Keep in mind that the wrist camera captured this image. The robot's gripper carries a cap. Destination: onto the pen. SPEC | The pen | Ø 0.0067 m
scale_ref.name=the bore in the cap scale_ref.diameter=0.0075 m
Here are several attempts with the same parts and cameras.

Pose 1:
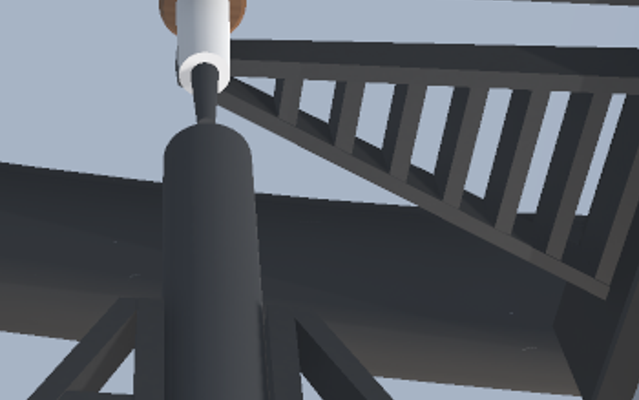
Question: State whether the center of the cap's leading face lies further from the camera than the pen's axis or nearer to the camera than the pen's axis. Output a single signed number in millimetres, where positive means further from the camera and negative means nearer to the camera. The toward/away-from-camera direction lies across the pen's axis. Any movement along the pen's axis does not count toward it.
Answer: 0.0
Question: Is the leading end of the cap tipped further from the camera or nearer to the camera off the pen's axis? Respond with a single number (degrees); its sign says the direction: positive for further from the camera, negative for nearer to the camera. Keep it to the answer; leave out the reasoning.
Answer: 0
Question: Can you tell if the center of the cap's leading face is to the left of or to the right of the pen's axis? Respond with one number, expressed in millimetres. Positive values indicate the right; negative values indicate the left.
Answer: 0.0
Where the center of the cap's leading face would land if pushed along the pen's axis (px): (206,125)

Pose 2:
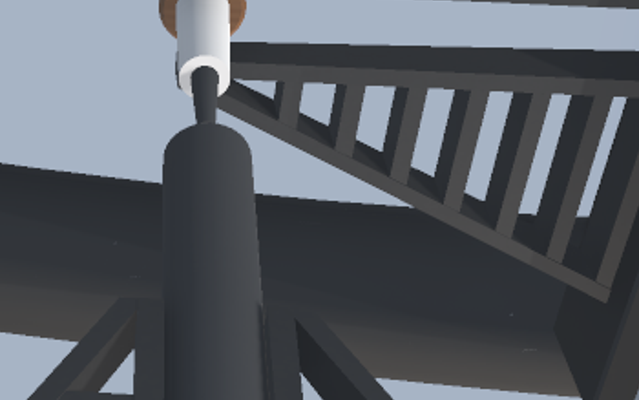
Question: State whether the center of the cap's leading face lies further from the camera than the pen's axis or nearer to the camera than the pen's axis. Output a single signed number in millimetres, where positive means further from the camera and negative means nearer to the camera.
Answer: -0.1
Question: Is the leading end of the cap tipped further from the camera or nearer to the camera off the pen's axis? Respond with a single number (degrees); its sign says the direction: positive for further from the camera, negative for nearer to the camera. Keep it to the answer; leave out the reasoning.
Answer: 0
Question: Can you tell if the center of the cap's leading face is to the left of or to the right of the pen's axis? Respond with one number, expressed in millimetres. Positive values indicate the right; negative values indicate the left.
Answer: 0.0
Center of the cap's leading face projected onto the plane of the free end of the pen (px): (206,128)

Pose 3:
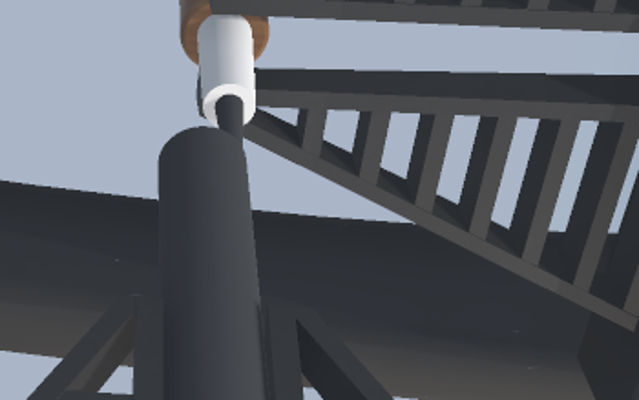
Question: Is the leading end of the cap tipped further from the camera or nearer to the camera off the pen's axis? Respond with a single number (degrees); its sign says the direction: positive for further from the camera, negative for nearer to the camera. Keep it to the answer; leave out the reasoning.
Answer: 1
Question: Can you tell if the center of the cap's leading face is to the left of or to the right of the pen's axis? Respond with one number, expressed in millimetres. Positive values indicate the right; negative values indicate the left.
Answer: -3.3
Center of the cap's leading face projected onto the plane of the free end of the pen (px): (201,159)

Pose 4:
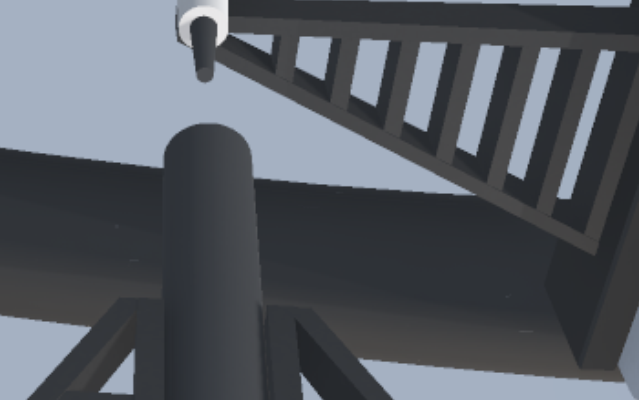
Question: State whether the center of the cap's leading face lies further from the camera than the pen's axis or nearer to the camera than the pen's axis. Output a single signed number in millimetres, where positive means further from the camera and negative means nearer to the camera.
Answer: 1.6
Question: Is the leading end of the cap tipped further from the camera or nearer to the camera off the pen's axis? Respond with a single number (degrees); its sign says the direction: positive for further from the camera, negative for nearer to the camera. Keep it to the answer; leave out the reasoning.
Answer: 0
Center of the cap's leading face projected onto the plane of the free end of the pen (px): (205,87)

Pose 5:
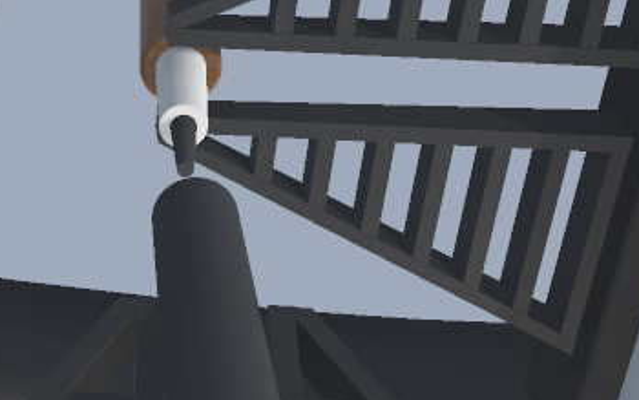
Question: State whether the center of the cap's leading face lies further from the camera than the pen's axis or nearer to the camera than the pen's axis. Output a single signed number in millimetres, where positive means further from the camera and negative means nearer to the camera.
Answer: -1.0
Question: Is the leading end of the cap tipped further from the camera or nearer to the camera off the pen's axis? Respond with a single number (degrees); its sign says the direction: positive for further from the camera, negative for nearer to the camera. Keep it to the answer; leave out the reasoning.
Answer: 9
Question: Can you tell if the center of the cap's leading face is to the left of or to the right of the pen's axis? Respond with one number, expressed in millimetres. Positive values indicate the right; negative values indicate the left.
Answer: 0.8
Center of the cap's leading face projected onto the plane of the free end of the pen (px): (192,161)

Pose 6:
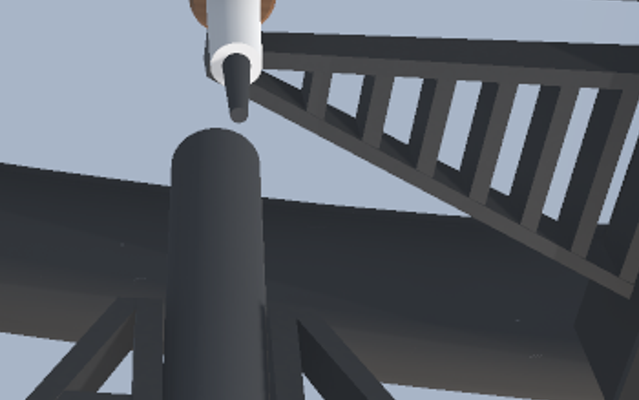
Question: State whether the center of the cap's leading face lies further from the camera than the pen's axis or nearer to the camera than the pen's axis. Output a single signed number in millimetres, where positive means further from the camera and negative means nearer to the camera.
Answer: 1.6
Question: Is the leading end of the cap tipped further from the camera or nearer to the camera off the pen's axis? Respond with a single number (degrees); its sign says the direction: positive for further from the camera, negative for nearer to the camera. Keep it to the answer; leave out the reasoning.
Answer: 1
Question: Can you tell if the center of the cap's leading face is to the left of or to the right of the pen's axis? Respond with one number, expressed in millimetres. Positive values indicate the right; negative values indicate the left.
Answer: -2.8
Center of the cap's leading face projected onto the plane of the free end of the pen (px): (214,128)

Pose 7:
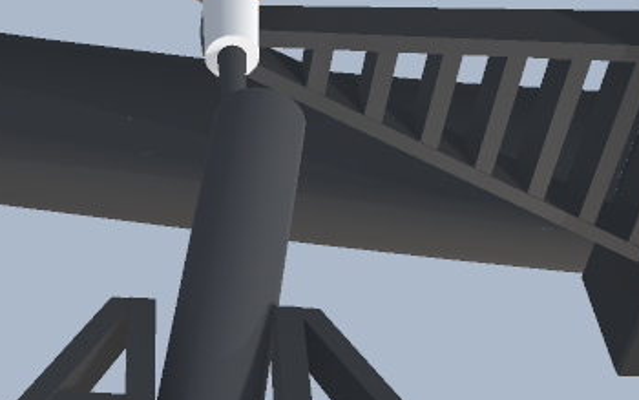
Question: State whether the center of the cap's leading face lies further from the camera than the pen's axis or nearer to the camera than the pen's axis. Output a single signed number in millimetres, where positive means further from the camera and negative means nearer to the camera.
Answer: -1.3
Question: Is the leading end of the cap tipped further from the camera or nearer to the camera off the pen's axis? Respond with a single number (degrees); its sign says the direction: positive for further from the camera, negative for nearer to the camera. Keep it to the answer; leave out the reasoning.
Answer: -5
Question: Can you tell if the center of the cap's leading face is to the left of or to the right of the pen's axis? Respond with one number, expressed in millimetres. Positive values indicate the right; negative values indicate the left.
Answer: 2.7
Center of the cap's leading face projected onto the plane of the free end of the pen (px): (259,107)

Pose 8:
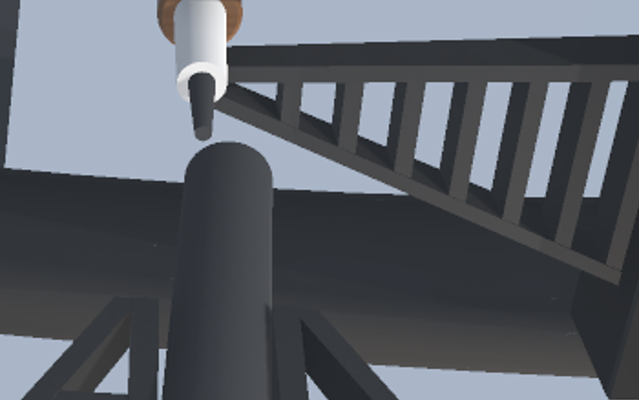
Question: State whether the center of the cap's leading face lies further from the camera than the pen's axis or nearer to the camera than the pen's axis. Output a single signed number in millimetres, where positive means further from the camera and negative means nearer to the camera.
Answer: -0.3
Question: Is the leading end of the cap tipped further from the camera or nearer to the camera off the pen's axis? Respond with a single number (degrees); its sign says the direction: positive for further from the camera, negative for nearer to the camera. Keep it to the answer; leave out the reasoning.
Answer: 5
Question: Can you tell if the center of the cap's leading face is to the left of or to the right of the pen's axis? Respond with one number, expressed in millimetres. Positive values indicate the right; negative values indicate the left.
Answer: 2.6
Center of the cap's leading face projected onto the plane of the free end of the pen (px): (226,130)
